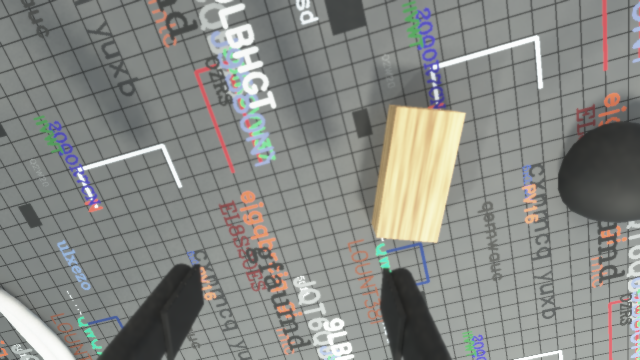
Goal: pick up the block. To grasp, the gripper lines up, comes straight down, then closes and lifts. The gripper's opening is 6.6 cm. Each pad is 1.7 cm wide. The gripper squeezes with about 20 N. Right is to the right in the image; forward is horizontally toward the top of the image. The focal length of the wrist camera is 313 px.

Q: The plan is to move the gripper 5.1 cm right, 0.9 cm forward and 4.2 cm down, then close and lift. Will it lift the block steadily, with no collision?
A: Yes.

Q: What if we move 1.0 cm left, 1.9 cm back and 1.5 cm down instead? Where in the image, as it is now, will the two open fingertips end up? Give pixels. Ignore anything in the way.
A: (196, 300) and (349, 303)

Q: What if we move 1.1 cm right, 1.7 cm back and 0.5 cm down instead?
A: (239, 312) and (404, 315)
